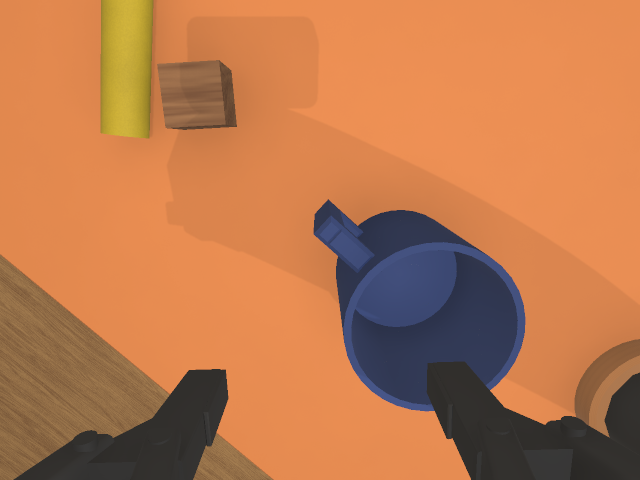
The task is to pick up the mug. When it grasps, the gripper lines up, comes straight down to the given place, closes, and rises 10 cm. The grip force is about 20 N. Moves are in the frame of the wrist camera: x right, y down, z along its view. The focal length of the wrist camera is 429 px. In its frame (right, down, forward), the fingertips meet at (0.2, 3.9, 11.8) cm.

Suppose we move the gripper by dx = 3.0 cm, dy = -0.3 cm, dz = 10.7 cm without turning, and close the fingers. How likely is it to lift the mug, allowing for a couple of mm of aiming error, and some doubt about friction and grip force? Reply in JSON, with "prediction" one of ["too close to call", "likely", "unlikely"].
{"prediction": "likely"}
